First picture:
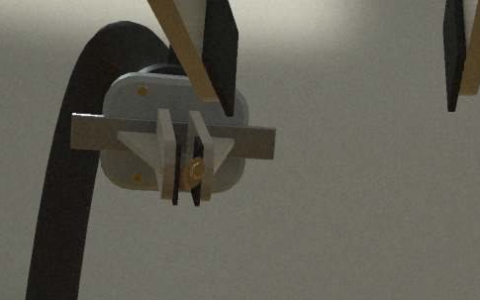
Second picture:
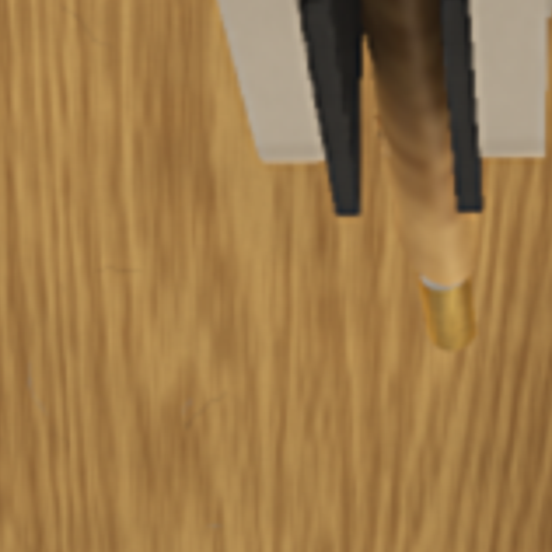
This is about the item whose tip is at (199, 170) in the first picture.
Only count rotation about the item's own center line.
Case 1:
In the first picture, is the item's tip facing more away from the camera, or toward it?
Toward
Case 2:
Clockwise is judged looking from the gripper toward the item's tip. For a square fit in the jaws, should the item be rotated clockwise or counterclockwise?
Clockwise
